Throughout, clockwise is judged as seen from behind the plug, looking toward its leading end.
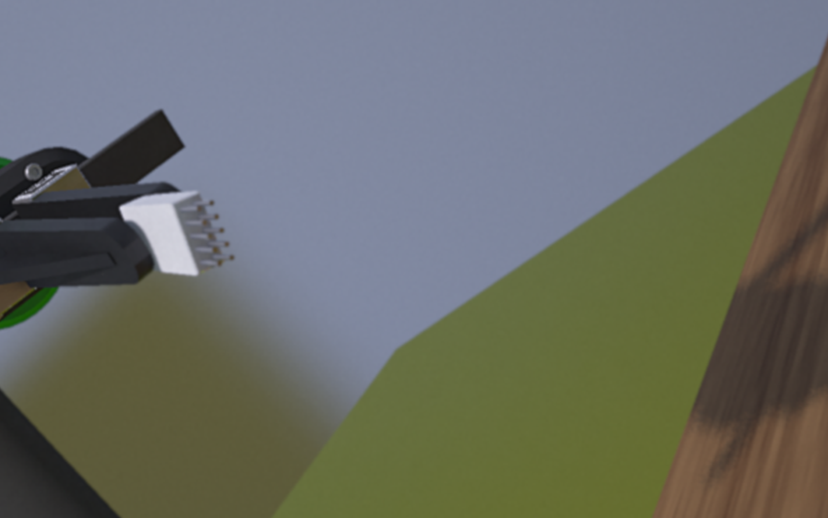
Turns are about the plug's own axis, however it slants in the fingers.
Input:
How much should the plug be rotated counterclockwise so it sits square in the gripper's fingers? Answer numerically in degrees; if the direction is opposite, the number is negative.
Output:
-13
